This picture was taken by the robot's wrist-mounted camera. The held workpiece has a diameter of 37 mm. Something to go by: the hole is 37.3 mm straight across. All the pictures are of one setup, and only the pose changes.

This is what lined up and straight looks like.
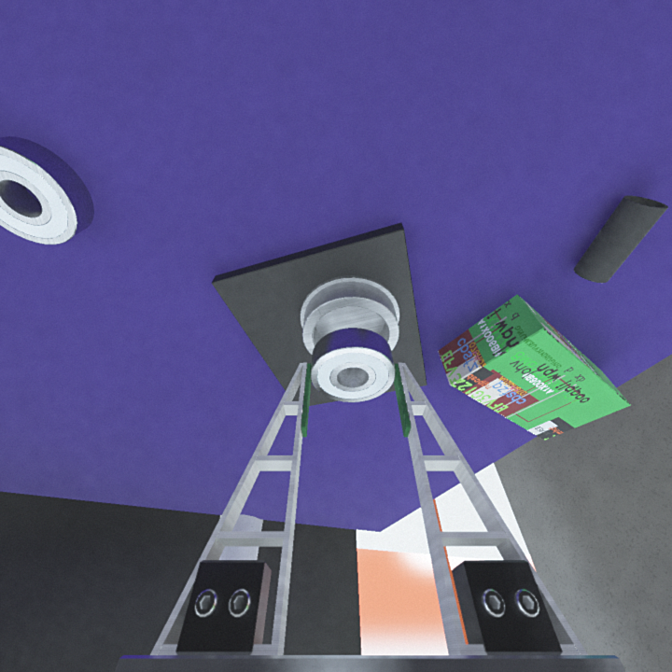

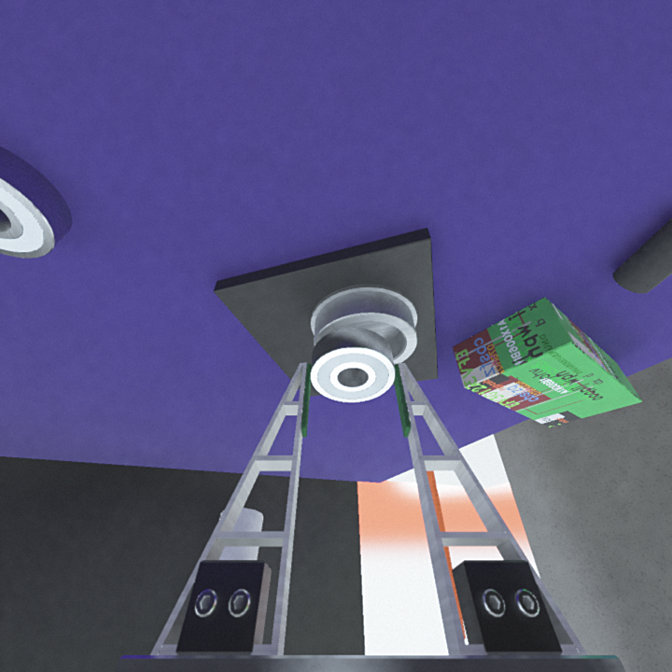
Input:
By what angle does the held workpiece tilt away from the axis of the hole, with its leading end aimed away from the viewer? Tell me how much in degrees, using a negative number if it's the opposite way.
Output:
10
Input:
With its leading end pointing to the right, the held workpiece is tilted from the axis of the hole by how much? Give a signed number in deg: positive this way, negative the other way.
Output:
-1
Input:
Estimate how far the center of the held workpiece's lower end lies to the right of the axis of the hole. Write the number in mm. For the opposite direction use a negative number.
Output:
-6.6
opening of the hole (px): (365, 347)

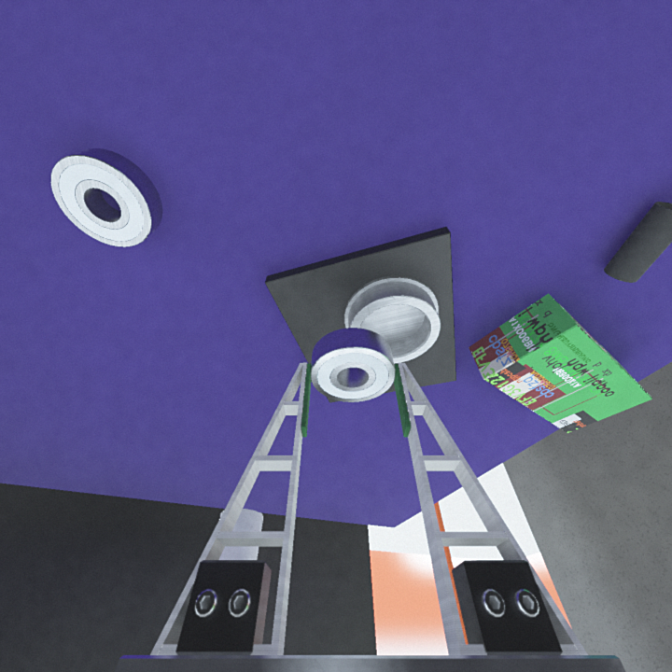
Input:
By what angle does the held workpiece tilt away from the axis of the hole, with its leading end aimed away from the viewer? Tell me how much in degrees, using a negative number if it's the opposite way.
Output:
0
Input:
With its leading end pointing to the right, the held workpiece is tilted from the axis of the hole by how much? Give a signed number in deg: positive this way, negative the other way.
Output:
0
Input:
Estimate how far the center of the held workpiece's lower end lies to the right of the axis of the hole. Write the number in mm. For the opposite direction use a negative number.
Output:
-22.4
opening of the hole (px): (394, 333)

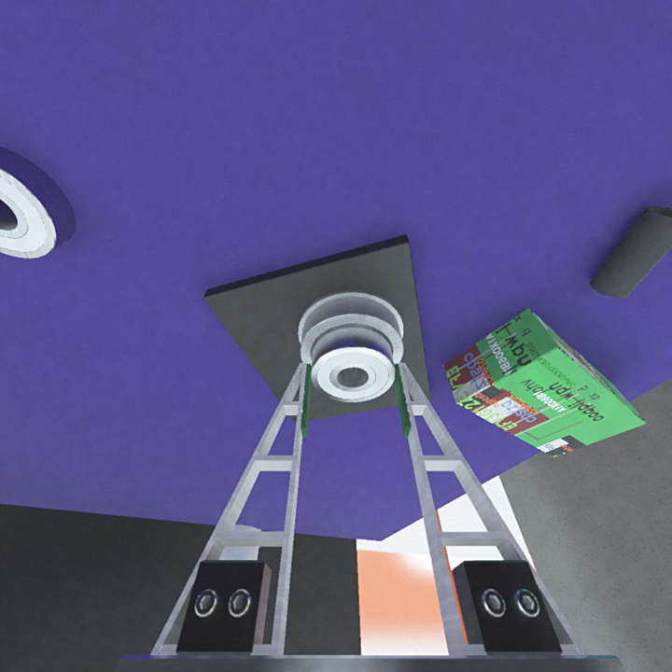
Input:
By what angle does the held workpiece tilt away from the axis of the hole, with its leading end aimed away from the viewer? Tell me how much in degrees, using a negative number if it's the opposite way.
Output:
0
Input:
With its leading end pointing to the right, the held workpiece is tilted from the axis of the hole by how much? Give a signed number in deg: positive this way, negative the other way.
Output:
0
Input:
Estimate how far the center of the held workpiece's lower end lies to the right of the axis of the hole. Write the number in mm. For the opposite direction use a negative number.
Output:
0.0
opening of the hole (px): (351, 354)

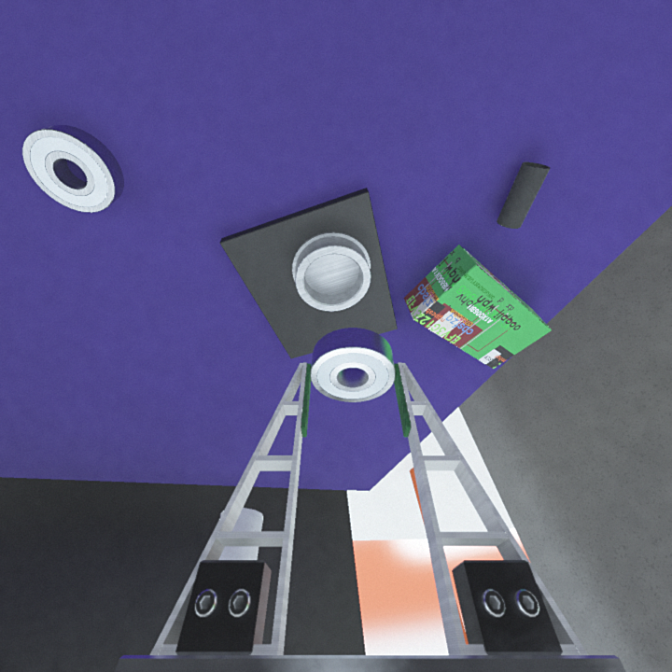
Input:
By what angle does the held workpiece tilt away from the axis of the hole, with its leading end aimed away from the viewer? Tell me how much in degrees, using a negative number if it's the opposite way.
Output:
1
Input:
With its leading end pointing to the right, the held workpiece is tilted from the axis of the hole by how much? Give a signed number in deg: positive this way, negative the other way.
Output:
7
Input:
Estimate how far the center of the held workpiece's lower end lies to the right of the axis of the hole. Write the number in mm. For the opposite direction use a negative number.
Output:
3.0
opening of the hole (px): (333, 281)

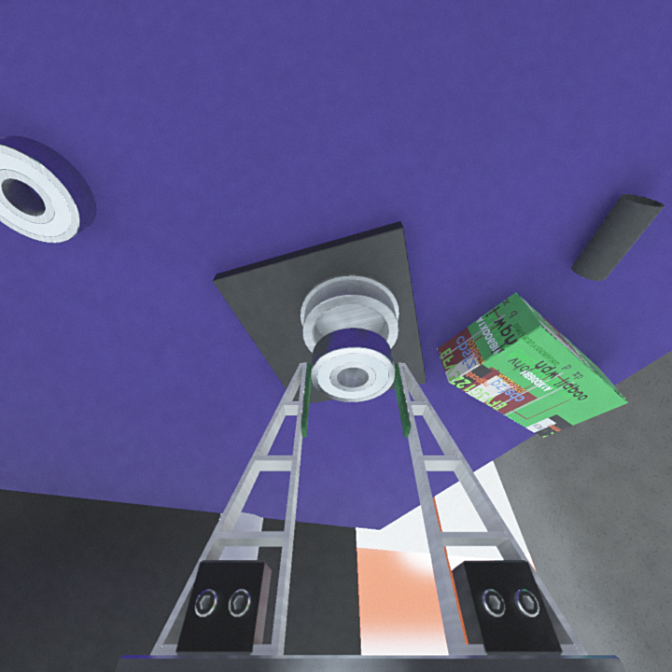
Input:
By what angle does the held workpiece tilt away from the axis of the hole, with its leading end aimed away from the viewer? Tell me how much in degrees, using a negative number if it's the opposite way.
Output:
0
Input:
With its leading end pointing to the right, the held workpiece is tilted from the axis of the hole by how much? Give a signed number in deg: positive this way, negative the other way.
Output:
0
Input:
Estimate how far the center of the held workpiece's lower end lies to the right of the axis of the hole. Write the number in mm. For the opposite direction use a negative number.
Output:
0.0
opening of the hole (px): (350, 334)

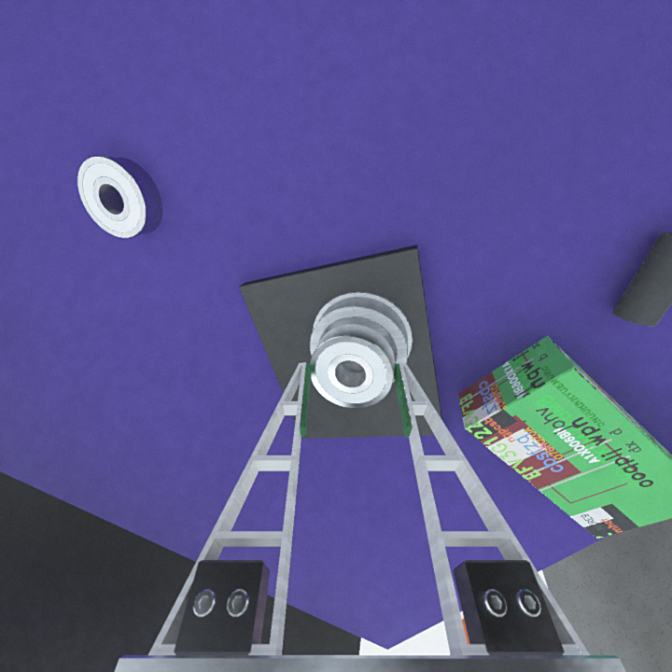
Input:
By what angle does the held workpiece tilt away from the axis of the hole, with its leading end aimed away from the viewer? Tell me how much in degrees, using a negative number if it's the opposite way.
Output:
3
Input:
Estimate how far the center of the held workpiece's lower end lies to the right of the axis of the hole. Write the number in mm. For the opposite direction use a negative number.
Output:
-0.1
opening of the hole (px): (356, 352)

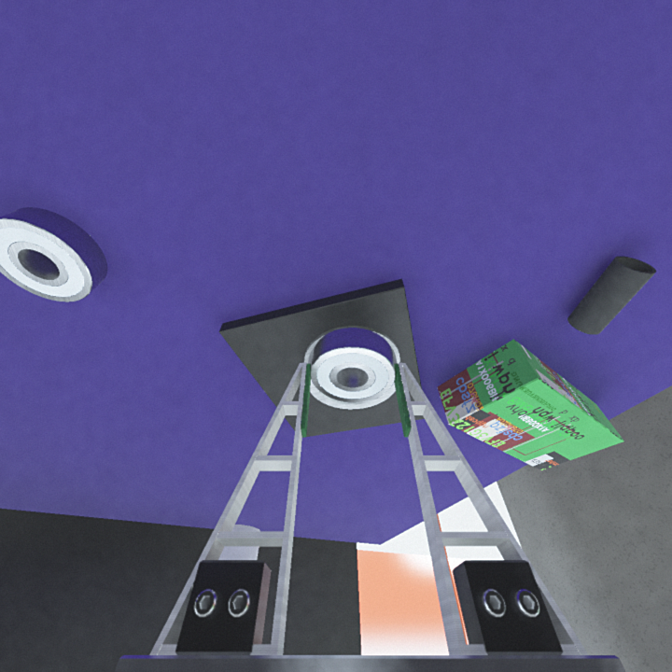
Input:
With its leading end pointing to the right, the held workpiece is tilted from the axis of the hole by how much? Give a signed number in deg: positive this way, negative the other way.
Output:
3
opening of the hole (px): (352, 383)
